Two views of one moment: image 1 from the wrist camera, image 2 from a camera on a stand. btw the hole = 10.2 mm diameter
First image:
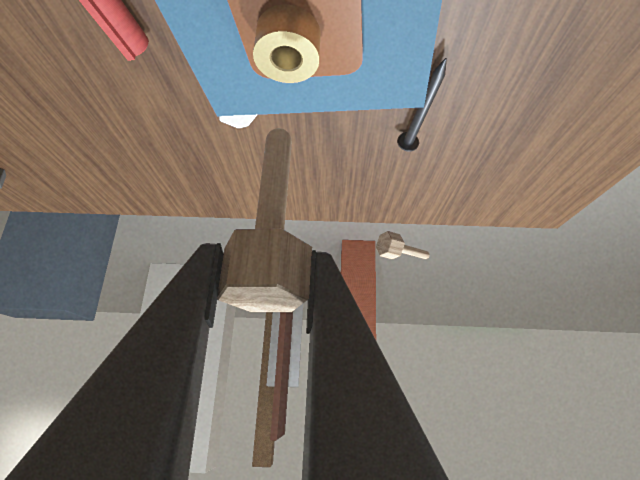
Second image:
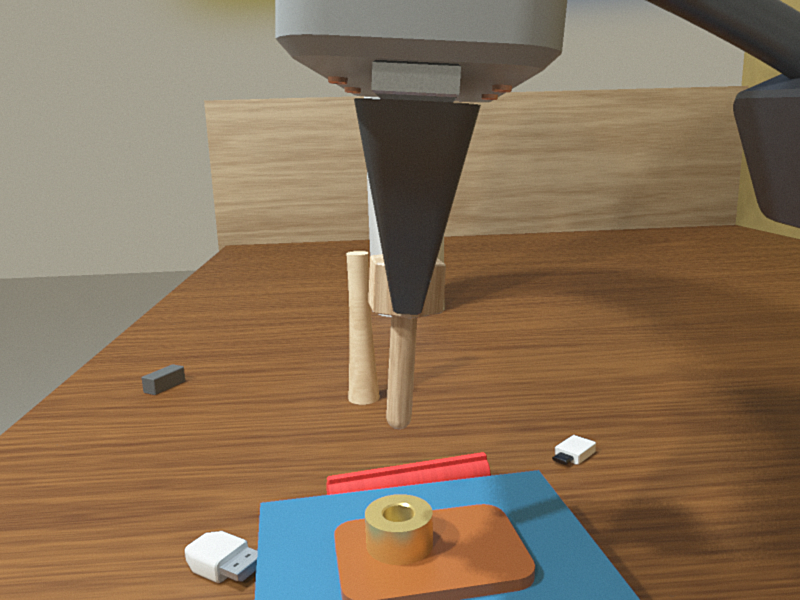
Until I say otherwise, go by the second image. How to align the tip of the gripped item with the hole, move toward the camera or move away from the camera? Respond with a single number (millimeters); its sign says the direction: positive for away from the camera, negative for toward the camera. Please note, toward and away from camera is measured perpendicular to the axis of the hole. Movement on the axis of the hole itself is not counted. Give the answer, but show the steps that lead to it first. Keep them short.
The second image: tip at (398, 427), hole at (398, 512)
The first image: tip at (279, 131), hole at (286, 59)
Let g be the gap along the axis, d the offset away from the second image's camera, and s the offset to the right in the second image
s ≈ 0.8 mm
In the second image it looks 25.2 mm out along the axis: 0.85 g + 0.53 d = 25.2
In the first image it looks 0.1 mm across the axis (right is positive): -0.99 d - 0.11 s = 0.1
Solving: g = 29.8 mm, d = -0.2 mm
Answer: 0.2

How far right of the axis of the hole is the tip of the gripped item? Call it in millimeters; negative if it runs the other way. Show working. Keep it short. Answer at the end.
Tip at (398, 427), hole at (398, 512)
Gap along the axis ≈ 29.9 mm
Pushed straight in, it lands at (401, 512)
Its miss has a component of 2.6 px right
Scale that way ≈ 3.07 px/mm
Offset = 2.6 / 3.07 = 0.8 mm
Answer: 0.8

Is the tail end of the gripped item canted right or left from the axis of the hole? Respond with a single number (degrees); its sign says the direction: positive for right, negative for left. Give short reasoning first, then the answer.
Tip at (398, 427)
30 mm back along its center line: (403, 336)
If it were straight, that would be at (395, 336)
The difference has a component of 7.9 px right
At about 3.29 px/mm, that's 7.9 / 3.29 = 2.4 mm
Its tail end leans asin(2.4 / 30) = 5° that way, so its tip points left
Answer: 5
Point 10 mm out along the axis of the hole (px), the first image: (284, 82)
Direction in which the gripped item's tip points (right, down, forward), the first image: [0.04, -0.90, 0.44]
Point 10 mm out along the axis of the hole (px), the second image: (397, 484)
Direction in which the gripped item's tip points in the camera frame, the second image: [-0.05, 0.97, 0.24]
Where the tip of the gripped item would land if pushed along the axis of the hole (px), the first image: (286, 57)
